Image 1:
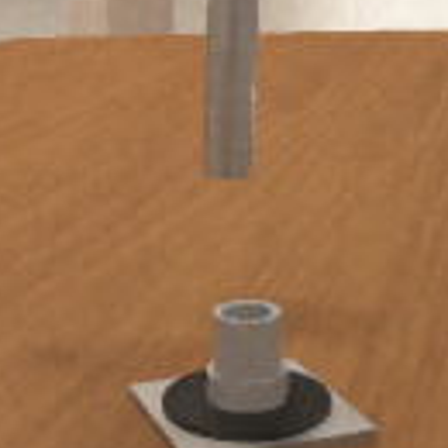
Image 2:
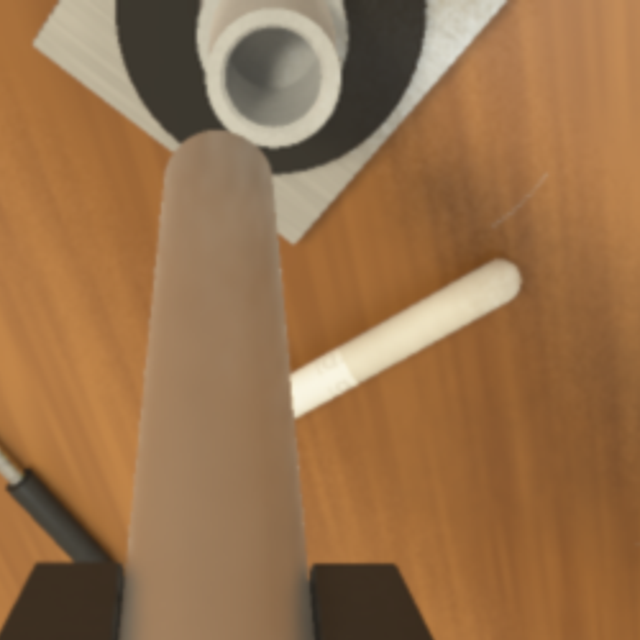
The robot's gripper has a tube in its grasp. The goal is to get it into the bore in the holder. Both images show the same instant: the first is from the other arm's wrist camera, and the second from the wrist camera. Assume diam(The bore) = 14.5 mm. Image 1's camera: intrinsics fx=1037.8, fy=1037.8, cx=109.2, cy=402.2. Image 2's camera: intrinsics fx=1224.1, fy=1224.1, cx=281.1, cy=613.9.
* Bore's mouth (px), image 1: (247,310)
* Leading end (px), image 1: (226,175)
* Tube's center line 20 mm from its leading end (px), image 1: (229,101)
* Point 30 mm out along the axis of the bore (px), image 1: (247,209)
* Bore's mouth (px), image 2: (273,80)
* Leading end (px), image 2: (218,185)
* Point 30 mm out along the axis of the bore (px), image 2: (275,162)
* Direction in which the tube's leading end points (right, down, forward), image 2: [-0.04, -0.63, 0.77]
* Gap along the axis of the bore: 38.9 mm
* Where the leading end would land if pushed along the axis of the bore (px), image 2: (225,75)
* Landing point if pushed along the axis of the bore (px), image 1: (227,306)
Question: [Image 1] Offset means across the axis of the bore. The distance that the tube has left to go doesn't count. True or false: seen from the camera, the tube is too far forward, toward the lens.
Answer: False
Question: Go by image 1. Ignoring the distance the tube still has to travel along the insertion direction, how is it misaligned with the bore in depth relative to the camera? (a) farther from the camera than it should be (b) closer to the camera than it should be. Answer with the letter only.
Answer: a
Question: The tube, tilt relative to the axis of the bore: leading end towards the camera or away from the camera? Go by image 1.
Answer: Towards
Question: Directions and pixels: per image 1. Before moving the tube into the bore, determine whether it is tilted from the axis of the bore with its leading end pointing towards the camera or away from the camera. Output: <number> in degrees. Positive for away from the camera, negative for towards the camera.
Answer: -2
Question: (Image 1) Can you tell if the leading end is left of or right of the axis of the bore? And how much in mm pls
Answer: 5.8 mm left
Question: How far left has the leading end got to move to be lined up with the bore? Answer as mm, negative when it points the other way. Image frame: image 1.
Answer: -5.8
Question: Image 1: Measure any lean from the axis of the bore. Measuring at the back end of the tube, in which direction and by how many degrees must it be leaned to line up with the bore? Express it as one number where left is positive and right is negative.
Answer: +3°
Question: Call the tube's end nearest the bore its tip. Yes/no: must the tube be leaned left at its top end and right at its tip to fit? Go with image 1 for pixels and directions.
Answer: yes
